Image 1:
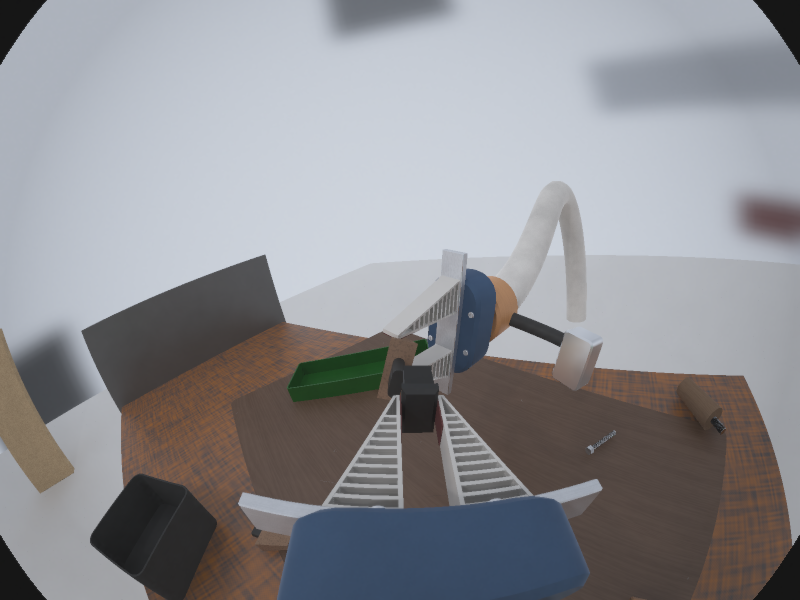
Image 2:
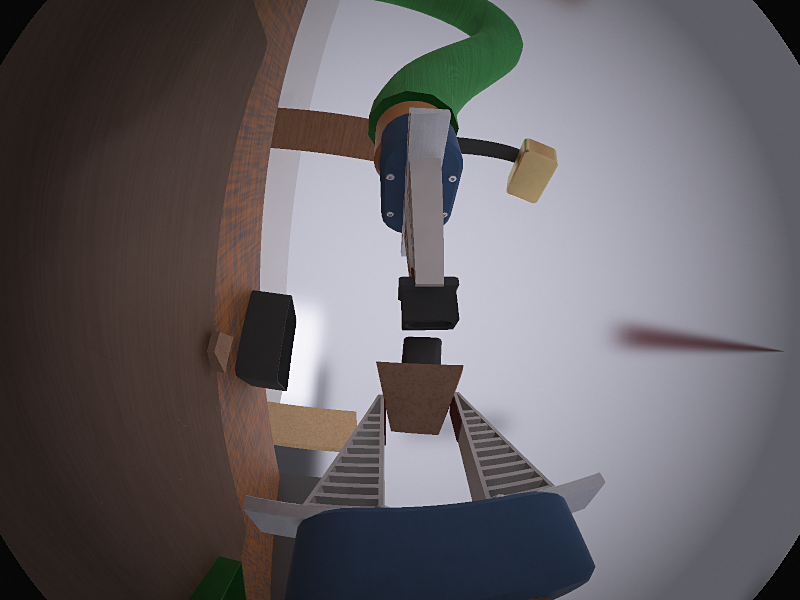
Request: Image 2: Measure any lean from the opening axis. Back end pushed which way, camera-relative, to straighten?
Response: Away from the camera.
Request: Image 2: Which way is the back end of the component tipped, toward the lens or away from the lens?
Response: Toward the lens
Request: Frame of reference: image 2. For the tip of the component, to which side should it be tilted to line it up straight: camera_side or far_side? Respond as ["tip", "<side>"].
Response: ["tip", "camera_side"]
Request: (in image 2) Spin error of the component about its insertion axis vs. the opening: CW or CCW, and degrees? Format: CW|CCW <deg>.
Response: CCW 11.4
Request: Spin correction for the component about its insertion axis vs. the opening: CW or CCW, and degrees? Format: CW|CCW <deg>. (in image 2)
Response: CW 11.4
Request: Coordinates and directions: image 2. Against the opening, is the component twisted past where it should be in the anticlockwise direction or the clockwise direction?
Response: anticlockwise
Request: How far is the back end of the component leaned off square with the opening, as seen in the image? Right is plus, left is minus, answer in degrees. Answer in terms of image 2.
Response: -6.5°
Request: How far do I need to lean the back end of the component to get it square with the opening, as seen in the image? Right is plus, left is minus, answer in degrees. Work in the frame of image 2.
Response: 6.5°
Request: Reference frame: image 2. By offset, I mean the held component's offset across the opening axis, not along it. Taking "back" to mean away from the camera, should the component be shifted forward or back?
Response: forward
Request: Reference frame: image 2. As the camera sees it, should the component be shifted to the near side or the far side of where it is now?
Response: the near side
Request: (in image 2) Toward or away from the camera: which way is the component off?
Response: Away from the camera
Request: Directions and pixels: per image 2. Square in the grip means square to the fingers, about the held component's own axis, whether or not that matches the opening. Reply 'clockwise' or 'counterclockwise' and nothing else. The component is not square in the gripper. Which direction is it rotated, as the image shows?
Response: counterclockwise
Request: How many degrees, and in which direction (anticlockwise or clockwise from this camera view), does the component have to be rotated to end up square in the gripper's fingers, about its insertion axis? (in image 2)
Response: 11.3°, clockwise
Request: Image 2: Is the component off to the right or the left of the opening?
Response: It's off to the left.
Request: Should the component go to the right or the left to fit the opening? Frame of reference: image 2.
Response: It should go to the right.
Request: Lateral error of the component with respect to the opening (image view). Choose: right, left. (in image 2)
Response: Left
